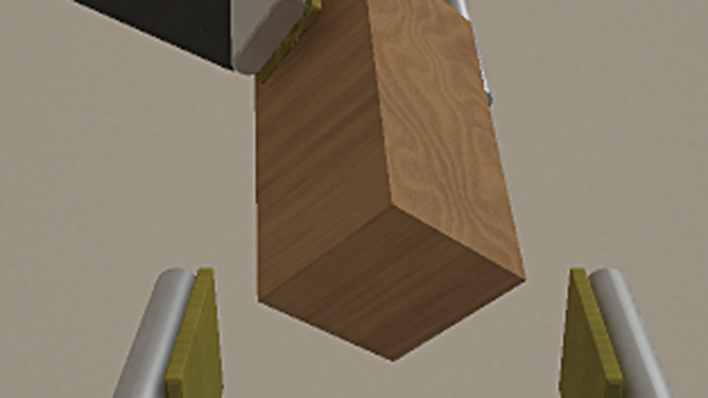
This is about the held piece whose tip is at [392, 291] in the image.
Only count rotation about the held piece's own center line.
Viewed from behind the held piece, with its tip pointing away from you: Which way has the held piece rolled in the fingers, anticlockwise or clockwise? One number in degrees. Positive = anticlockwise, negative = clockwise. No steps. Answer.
8
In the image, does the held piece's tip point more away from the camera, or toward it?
toward
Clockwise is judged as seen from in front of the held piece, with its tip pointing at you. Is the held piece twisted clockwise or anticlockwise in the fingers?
clockwise
